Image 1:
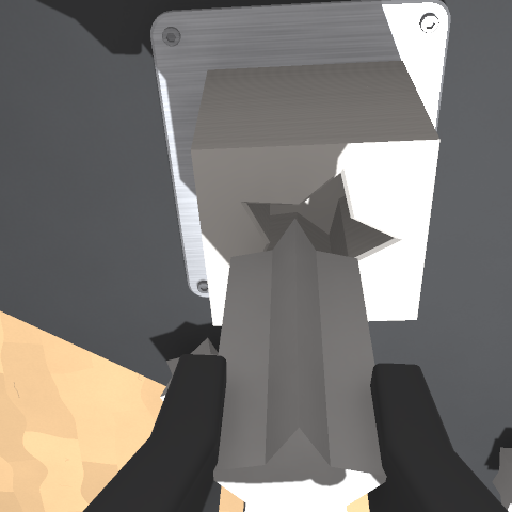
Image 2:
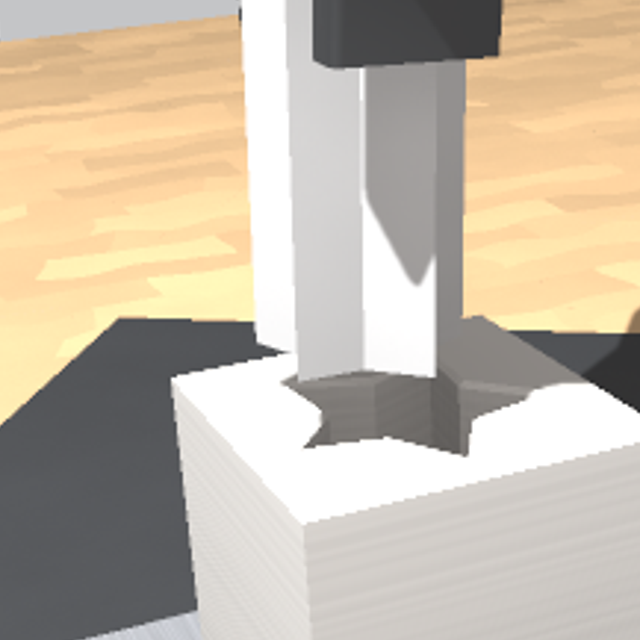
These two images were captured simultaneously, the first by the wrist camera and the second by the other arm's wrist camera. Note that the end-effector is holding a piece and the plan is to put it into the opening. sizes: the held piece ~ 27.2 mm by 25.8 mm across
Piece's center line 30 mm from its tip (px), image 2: [357, 113]
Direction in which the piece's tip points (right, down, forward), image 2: [0.02, 0.91, 0.42]

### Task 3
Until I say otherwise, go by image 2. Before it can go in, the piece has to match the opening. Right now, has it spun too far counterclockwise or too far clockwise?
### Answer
counterclockwise
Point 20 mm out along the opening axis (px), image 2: [398, 254]
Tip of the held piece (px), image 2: [361, 349]

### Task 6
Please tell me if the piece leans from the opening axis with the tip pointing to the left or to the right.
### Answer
Left

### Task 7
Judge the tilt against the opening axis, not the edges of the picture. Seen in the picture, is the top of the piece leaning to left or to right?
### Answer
right
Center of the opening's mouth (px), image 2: [404, 404]
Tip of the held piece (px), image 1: [293, 274]
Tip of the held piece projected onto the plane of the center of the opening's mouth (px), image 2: [363, 397]
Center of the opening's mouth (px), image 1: [314, 242]

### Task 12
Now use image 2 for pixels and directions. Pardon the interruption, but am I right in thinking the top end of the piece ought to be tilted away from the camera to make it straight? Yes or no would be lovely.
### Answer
No

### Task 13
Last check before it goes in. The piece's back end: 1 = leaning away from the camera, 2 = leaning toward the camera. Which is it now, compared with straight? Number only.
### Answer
1
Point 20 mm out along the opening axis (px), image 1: [319, 300]
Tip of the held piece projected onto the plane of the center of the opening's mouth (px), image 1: [292, 256]

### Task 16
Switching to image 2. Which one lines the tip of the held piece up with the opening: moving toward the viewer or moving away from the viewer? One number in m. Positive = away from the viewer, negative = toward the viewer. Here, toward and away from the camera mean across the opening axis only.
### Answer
-0.003

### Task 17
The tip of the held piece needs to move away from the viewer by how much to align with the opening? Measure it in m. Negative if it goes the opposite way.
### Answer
-0.003
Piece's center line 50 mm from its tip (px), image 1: [296, 459]

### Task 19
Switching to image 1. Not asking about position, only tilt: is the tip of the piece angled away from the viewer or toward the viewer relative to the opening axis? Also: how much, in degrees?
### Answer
Away, 3.0°
